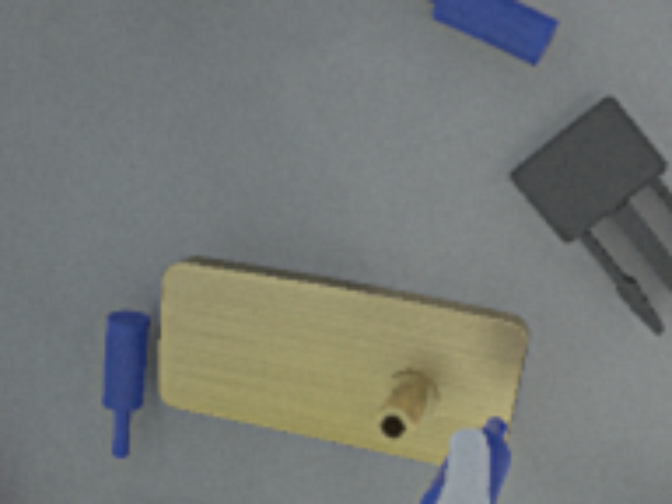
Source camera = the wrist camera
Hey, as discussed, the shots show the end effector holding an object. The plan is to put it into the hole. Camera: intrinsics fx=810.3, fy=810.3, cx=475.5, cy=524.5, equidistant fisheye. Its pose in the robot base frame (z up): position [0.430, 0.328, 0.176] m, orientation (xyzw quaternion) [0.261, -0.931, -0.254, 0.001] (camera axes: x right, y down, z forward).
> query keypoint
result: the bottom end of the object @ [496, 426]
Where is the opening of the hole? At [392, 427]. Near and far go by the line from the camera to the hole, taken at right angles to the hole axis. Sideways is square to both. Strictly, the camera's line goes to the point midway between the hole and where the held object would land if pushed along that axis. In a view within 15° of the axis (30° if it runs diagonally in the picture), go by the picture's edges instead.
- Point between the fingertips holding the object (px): [474, 490]
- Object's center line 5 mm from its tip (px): [491, 436]
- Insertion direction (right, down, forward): [0.13, -0.47, 0.87]
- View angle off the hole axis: 25 degrees
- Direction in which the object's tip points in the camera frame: [0.20, -0.47, 0.86]
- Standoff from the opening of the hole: 0.0003 m
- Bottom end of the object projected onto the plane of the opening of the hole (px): [496, 426]
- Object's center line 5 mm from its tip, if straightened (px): [493, 436]
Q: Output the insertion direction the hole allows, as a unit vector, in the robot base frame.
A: [0.00, 0.00, -1.00]
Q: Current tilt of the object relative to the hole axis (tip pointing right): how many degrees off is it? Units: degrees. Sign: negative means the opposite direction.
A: 4
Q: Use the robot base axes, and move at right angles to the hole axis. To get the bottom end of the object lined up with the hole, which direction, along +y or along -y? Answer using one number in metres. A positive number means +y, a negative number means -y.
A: 0.0113
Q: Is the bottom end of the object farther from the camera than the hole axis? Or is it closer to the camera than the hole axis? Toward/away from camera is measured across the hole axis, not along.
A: Closer
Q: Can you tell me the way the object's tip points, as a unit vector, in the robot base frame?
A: [-0.06, -0.04, -1.00]
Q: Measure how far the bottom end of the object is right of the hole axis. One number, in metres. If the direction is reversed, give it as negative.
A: 0.0188
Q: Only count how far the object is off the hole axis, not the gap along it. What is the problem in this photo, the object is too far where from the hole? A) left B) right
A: B
